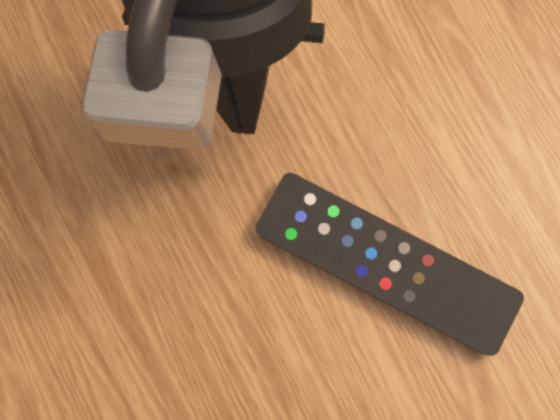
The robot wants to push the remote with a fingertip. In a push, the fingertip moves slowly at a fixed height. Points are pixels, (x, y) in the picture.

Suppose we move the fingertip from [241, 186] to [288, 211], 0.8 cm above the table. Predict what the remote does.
It slides along with almost no turn.
